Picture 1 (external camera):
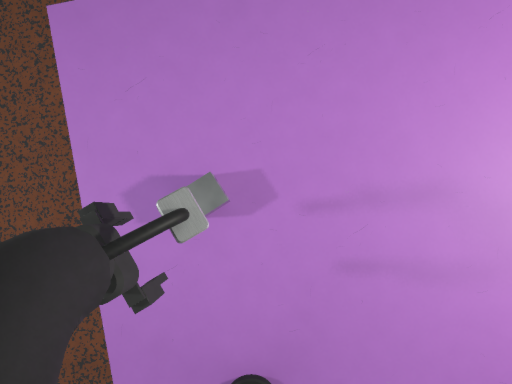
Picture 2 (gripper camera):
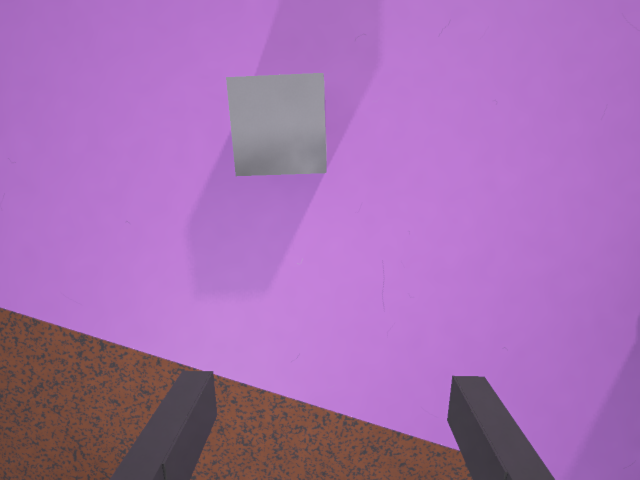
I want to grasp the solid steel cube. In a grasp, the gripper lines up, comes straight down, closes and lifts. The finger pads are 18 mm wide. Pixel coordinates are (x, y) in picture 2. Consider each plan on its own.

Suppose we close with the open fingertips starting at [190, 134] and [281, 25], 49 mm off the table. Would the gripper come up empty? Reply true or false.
true

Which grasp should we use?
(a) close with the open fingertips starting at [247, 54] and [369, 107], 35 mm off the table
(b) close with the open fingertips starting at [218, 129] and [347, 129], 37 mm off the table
(b)

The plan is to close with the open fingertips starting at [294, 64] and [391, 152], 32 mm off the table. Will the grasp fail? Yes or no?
Yes

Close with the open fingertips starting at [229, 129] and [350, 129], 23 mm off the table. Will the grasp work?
Yes.

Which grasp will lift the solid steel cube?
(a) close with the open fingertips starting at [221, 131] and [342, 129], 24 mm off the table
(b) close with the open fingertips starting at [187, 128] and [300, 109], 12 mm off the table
(a)

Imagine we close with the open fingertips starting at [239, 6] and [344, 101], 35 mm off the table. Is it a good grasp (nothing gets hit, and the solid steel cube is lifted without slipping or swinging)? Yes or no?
No

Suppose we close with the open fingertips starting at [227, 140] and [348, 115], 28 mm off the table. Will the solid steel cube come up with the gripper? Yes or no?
Yes

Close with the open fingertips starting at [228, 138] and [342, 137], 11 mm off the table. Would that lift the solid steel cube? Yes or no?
Yes

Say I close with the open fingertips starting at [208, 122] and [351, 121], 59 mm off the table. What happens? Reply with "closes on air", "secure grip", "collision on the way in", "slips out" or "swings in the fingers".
closes on air

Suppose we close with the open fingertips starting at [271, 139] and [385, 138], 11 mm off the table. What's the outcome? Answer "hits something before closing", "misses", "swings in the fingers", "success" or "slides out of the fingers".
hits something before closing
